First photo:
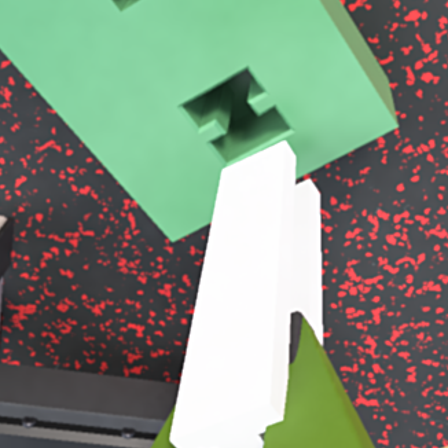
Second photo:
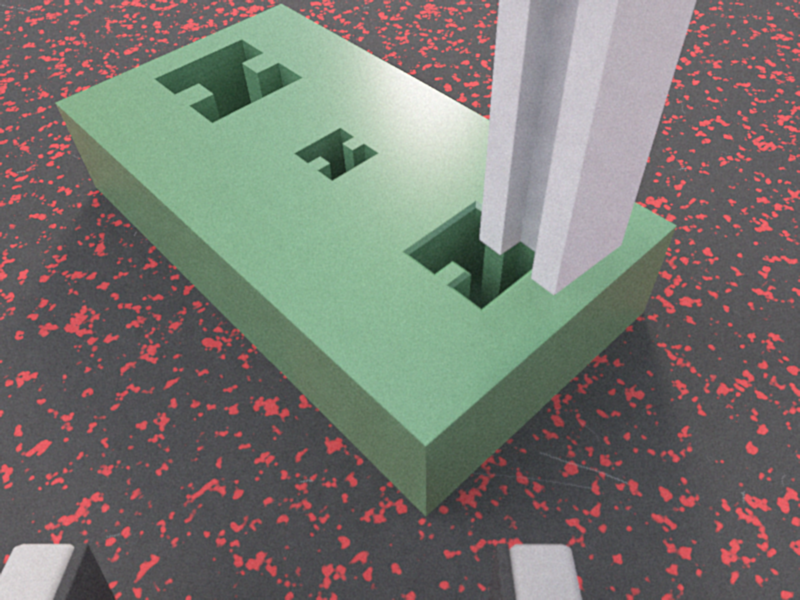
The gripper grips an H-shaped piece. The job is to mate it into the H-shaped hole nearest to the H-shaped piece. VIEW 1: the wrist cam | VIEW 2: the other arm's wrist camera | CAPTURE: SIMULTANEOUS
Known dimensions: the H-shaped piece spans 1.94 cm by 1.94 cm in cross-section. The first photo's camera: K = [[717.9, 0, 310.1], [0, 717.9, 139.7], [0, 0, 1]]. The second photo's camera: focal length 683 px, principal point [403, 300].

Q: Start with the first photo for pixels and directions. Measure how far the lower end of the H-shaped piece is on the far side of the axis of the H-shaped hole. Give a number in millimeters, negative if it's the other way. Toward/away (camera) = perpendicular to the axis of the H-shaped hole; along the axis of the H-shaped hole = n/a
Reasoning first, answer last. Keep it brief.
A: The first photo: leading end at [271, 182], H-shaped hole at [236, 119]
The second photo: leading end at [549, 242], H-shaped hole at [478, 252]
Let g be the gap along the axis, d the offset away from the first photo's camera, and s the offset to the right in the first photo
s ≈ 11.9 mm
In the first photo it looks 15.2 mm out along the axis: 0.49 g + 0.87 d - 0.05 s = 15.2
In the second photo it looks 3.0 mm out along the axis: 0.7 g - 0.7 d + 0.13 s = 3.0
Solving: g = 12.9 mm, d = 10.9 mm
Final answer: +10.9
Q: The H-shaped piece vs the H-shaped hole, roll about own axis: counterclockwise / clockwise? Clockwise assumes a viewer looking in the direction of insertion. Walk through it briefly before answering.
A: Across its leading end, its midline runs from [241, 195] to [302, 167]
Matched to the H-shaped hole, that would run from [242, 197] to [301, 166]
So it's rolled about 3° clockwise
Final answer: clockwise
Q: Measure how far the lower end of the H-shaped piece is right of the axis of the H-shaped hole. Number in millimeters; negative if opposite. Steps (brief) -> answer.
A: Leading end at [271, 182], H-shaped hole at [236, 119]
Gap along the axis ≈ 13.0 mm
Pushed straight in, it lands at [273, 157]
Its miss has a component of 41.7 px right
Scale that way ≈ 3.51 px/mm
Offset = 41.7 / 3.51 = 11.9 mm
Final answer: +11.9
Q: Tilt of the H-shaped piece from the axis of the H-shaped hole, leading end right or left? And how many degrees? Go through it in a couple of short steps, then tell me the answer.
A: Leading end at [271, 182]
50 mm back along its center line: [260, 311]
If it were straight, that would be at [260, 311]
The difference has a component of 0.0 px left
At about 4.66 px/mm, that's 0.0 / 4.66 = 0.0 mm
Its rear end leans asin(0.0 / 50) = 0° that way
Final answer: 0°
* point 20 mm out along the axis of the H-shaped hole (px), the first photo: [229, 156]
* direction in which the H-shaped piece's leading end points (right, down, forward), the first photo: [0.00, -0.50, 0.86]
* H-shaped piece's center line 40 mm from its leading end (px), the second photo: [585, 55]
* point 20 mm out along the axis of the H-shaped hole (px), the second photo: [484, 182]
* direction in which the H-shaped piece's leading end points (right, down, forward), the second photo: [0.03, 0.64, 0.76]
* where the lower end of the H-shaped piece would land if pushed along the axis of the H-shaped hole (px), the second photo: [541, 285]
